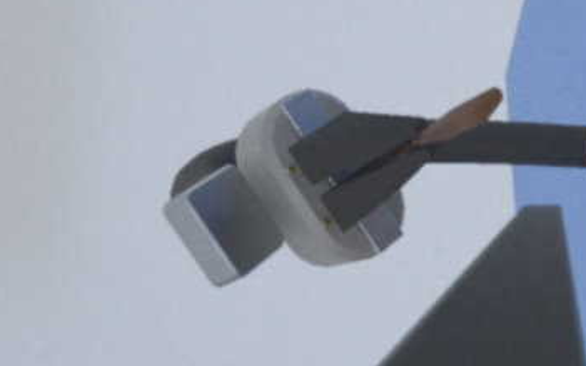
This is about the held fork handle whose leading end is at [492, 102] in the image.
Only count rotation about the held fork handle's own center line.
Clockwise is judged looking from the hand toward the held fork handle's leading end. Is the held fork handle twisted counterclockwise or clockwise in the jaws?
clockwise
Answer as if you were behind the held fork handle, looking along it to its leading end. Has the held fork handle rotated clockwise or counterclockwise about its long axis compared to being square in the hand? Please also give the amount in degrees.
clockwise, 16°
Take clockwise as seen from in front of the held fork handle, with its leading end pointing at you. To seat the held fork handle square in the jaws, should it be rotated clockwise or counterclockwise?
clockwise
